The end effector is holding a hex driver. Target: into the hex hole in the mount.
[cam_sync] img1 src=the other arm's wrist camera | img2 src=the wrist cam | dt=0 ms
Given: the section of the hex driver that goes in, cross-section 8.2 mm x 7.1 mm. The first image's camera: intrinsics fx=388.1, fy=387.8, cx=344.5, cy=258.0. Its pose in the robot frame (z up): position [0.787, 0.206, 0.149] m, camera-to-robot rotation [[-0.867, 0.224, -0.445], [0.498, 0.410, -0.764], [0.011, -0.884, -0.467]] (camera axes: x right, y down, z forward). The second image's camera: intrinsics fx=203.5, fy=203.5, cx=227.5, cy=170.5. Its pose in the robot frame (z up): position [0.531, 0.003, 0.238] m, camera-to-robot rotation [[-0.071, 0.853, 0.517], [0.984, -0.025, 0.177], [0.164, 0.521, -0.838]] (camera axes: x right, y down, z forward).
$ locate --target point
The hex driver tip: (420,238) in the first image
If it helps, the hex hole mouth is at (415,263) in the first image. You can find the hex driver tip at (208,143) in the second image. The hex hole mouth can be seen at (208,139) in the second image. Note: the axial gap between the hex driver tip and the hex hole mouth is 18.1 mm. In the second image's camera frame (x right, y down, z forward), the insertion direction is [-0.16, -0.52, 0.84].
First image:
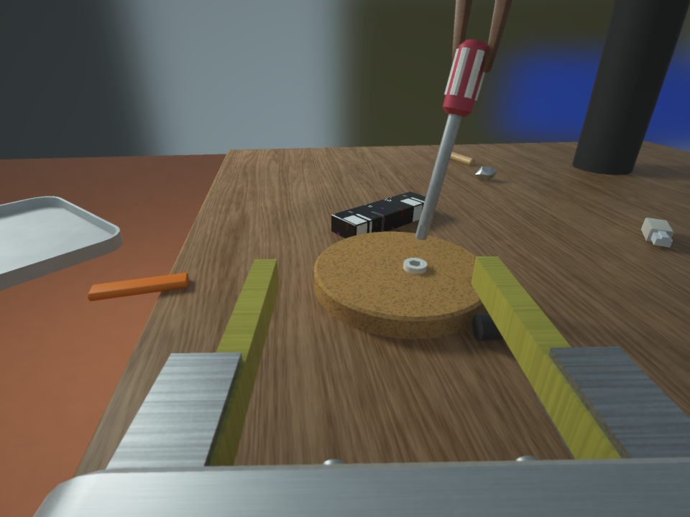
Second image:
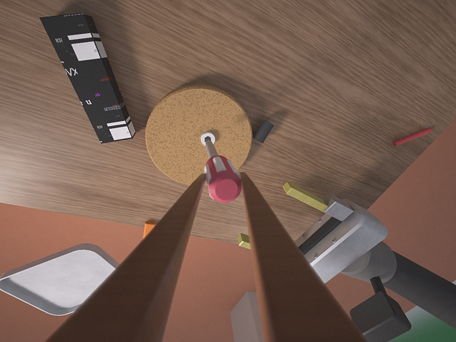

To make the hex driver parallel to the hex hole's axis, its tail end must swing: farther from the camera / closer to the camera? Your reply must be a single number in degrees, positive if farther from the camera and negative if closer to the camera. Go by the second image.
13

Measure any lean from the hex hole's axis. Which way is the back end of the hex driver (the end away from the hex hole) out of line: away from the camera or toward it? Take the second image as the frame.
Toward it

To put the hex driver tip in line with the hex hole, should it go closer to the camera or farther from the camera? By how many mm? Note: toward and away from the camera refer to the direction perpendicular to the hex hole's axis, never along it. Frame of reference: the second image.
2.9 mm farther

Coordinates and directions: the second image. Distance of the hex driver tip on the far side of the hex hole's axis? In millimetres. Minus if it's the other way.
-2.9

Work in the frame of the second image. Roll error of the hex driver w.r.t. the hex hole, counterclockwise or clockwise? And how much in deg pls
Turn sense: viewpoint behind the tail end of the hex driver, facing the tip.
Unclear from this view: probably between 5 deg clockwise and 24 deg counterclockwise. A closer look or another angle would help.
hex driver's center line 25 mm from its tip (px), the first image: (430,203)
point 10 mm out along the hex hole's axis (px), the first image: (416,250)
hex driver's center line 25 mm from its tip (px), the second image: (210,148)
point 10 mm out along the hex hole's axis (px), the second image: (208,143)
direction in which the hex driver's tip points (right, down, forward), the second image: [-0.16, -0.32, 0.93]
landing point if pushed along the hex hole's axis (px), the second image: (207,137)
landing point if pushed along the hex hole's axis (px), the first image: (417,261)
